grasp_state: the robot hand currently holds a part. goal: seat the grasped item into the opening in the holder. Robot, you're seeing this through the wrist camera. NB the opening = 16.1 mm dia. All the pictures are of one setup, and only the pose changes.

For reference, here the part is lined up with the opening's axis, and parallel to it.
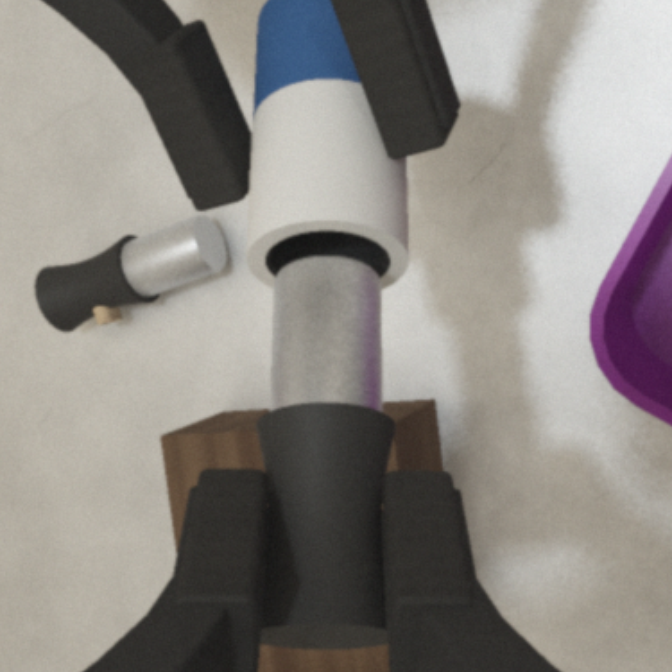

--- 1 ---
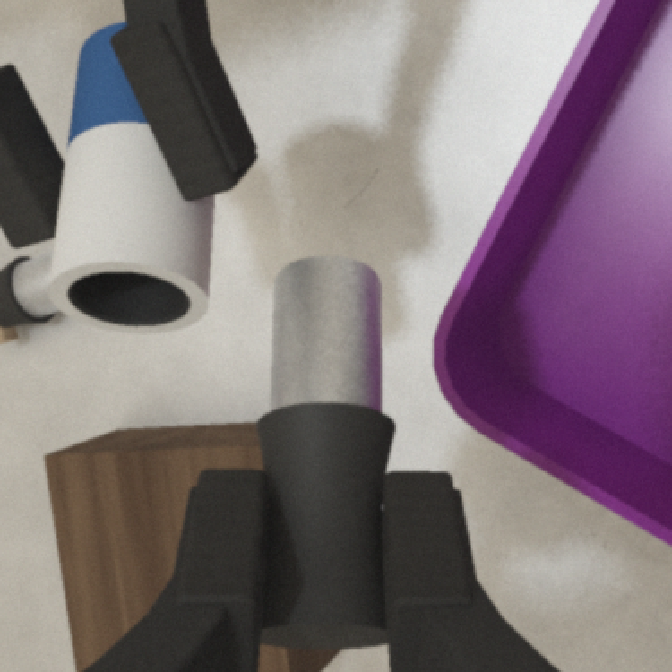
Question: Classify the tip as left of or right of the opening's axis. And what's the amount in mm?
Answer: right, 27.3 mm
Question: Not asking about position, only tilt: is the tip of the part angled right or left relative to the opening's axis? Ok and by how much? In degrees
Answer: 0°
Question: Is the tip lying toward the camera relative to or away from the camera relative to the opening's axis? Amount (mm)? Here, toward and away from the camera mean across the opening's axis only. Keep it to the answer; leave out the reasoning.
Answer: toward, 9.7 mm

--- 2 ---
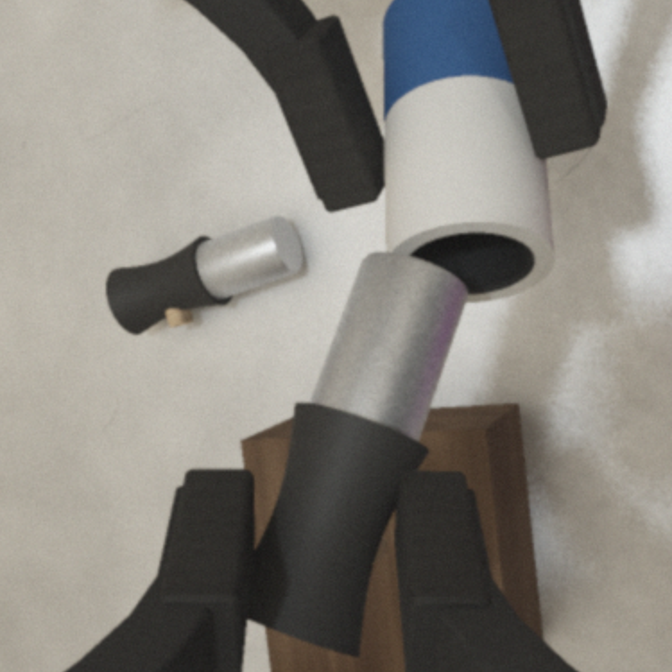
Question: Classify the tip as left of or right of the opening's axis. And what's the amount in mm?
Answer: left, 7.1 mm
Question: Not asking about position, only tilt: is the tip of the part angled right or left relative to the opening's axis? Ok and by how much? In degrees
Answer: right, 21°
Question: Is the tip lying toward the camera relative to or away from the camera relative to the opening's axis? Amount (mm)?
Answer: toward, 3.2 mm

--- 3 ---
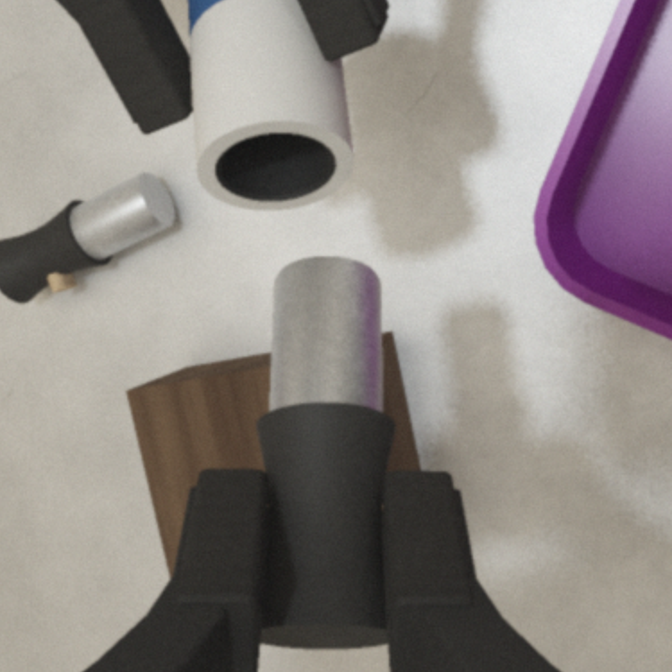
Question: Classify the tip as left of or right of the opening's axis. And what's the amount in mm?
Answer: right, 5.7 mm
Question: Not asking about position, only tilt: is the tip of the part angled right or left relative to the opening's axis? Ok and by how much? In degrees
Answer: right, 6°
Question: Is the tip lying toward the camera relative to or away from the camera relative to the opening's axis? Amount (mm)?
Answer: away, 1.5 mm

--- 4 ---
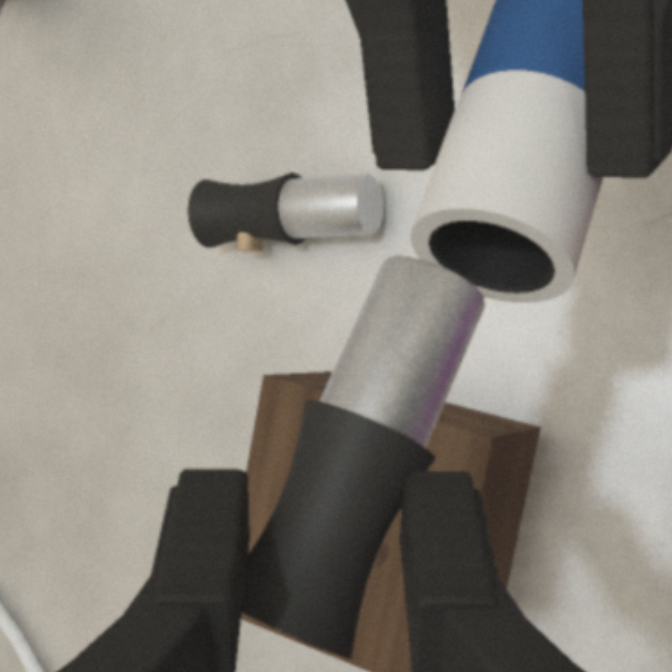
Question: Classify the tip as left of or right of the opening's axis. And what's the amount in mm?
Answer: left, 6.0 mm
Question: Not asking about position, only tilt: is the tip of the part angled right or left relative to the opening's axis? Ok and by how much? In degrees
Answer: right, 5°
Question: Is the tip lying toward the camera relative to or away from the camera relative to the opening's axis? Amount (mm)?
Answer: toward, 0.7 mm

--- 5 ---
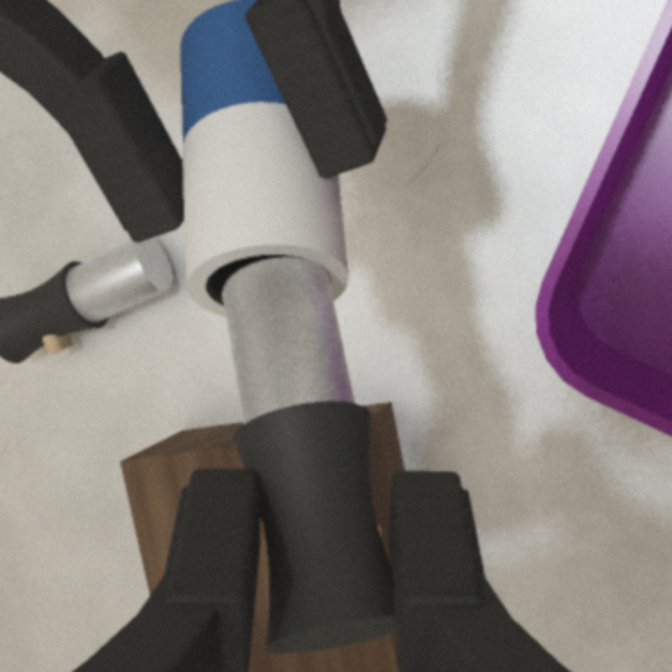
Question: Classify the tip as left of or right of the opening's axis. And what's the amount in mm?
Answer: right, 1.0 mm
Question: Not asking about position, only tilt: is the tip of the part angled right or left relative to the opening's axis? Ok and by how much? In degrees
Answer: left, 6°
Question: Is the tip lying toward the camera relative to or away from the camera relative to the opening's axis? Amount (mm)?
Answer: toward, 2.1 mm

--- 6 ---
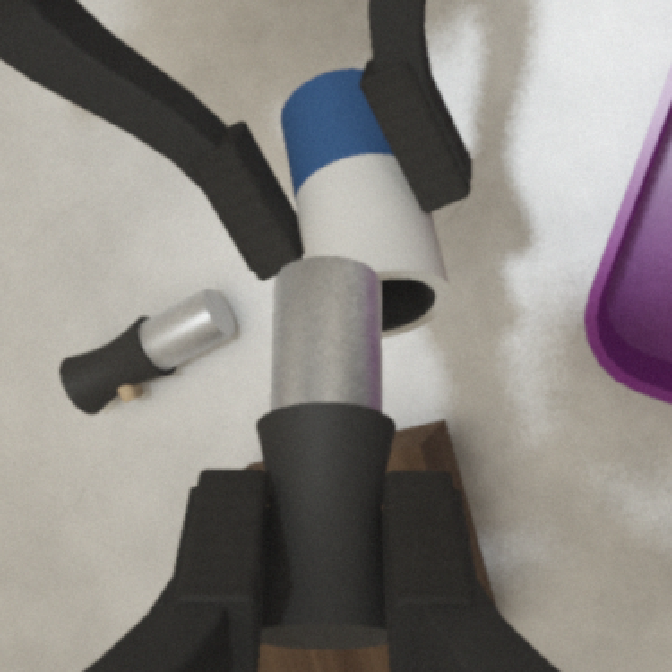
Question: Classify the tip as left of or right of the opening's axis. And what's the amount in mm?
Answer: left, 7.4 mm
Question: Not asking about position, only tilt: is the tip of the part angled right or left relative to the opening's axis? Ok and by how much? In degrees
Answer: right, 10°
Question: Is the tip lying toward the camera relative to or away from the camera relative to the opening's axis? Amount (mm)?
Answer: toward, 27.5 mm

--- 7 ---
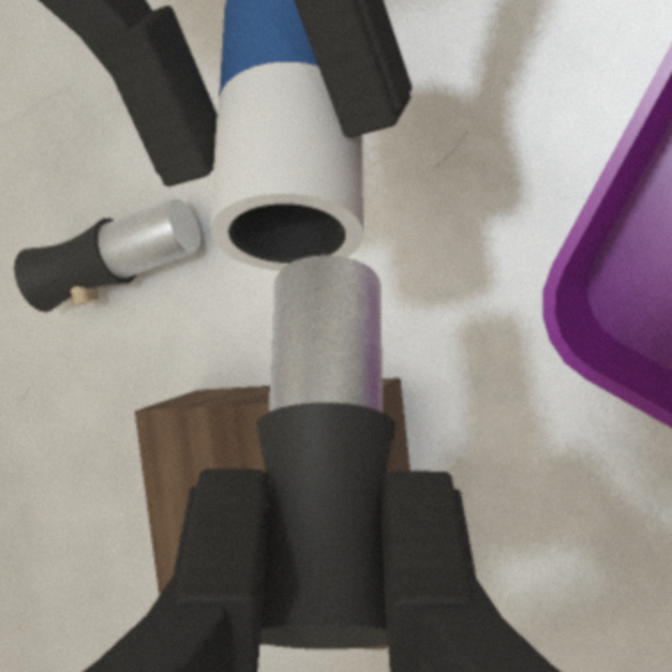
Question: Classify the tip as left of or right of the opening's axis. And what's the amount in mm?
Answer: right, 5.9 mm
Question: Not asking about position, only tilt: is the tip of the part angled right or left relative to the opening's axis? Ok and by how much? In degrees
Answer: 0°
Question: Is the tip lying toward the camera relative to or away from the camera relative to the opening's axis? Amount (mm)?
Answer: toward, 6.9 mm
